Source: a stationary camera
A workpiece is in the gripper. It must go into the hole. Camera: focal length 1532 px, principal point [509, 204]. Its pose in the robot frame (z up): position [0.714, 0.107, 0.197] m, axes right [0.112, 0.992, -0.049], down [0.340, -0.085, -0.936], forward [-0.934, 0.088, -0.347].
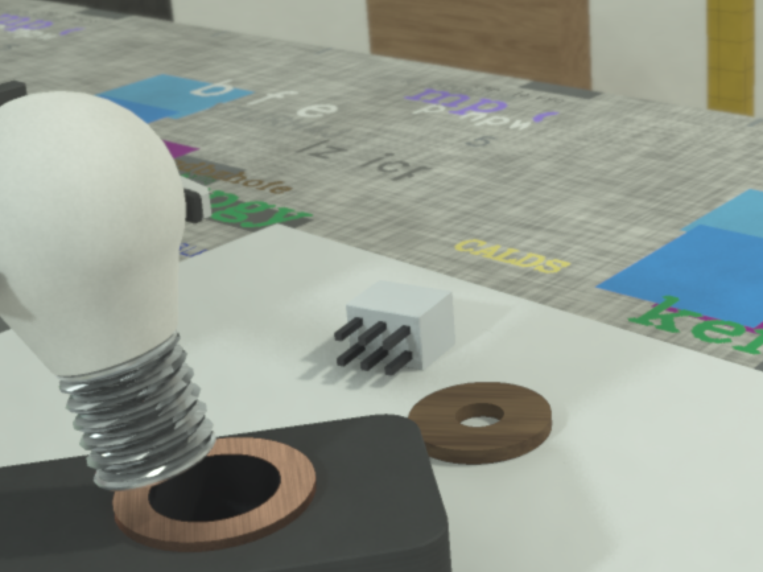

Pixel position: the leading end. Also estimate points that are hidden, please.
[157, 461]
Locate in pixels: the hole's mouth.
[214, 486]
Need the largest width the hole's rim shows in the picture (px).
135
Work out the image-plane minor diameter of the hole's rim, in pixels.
66
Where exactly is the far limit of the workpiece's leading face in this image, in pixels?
[157, 441]
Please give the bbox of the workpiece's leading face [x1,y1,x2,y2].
[101, 433, 213, 491]
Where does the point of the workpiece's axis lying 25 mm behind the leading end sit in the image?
[116, 350]
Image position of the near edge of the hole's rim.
[220, 520]
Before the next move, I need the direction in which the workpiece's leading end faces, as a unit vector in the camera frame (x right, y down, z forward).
[0.27, 0.93, 0.26]
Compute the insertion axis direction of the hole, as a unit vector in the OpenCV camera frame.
[0.05, 0.94, 0.35]
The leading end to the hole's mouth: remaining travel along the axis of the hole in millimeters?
8.3 mm
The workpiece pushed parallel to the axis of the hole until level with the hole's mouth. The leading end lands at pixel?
[162, 497]
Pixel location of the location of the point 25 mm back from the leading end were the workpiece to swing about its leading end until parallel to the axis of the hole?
[141, 350]
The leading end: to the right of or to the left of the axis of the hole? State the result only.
Left
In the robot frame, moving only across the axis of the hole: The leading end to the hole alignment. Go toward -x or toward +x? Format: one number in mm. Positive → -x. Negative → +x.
2.2
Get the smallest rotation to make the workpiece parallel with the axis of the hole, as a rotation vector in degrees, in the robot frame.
[-12, 6, 0]
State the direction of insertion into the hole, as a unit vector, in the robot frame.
[0.00, 0.00, -1.00]
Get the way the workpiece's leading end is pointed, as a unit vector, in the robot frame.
[0.10, 0.21, -0.97]
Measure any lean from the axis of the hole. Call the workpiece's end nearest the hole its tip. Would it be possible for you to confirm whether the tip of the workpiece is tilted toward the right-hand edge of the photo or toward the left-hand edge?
It is tilted toward the right-hand edge.
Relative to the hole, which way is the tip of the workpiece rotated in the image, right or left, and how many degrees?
Right, 11.3 degrees
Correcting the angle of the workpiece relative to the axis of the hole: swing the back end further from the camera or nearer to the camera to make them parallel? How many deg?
7.6° nearer
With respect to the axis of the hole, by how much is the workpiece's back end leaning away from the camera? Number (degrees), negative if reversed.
7.6
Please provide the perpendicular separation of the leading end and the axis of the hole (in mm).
10.6
